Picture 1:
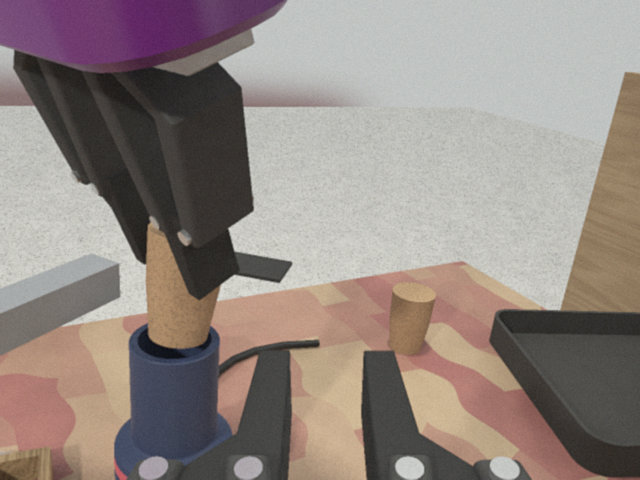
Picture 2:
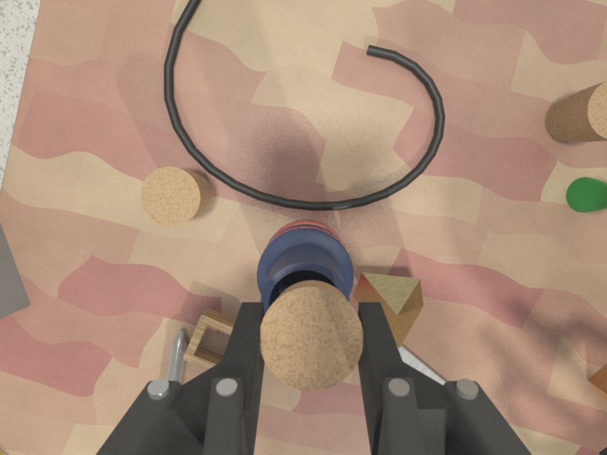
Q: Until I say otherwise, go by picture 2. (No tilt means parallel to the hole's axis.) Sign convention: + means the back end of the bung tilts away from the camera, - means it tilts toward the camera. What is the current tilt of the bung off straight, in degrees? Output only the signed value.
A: -7

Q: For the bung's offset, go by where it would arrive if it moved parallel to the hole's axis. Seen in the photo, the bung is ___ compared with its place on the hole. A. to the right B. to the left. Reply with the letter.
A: A

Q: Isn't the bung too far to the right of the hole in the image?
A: Yes

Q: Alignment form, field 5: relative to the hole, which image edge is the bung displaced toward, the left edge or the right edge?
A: Right edge
